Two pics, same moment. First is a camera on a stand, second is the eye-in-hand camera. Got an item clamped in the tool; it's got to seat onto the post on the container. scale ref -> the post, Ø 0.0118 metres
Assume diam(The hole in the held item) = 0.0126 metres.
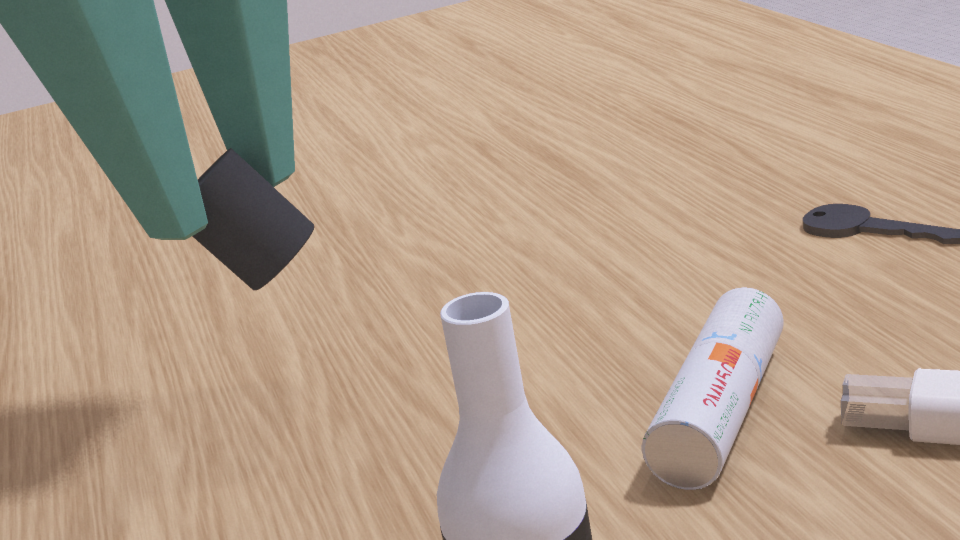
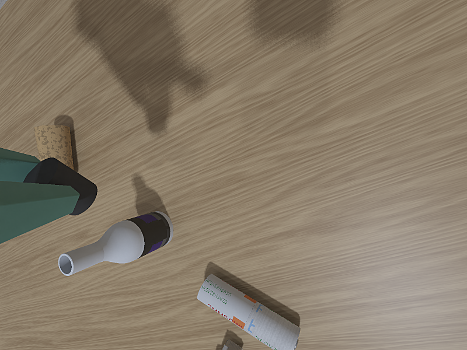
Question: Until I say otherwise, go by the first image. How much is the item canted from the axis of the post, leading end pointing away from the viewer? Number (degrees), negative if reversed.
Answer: -8
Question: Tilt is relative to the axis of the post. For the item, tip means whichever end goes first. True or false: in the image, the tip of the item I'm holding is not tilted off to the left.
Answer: True
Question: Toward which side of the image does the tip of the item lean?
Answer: Right
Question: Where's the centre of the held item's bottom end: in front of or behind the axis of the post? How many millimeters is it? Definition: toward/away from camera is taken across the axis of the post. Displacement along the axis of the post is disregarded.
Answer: 29.0 mm behind
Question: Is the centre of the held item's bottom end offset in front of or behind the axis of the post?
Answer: behind
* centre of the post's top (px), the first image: (474, 307)
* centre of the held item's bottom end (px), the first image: (284, 257)
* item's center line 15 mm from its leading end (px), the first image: (224, 203)
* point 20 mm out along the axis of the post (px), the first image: (453, 198)
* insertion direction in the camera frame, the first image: [0.17, 0.90, 0.40]
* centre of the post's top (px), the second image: (65, 264)
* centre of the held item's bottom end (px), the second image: (82, 198)
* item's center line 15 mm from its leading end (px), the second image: (53, 182)
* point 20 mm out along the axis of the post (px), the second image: (21, 282)
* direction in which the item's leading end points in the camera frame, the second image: [0.33, 0.51, 0.79]
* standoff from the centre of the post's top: 4.8 mm
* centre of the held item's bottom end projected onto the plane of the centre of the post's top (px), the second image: (91, 197)
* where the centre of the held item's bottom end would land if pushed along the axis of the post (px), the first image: (290, 280)
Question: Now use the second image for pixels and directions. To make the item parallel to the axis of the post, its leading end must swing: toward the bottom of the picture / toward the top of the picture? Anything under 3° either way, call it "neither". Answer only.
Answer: up
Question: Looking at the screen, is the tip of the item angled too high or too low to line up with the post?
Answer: Too low
